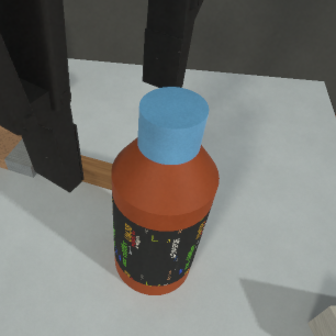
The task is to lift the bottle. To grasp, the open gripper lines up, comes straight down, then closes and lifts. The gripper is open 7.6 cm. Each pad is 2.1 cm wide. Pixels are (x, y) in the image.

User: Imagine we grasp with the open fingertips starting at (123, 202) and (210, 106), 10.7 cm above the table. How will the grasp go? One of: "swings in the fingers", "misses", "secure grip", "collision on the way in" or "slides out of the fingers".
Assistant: secure grip
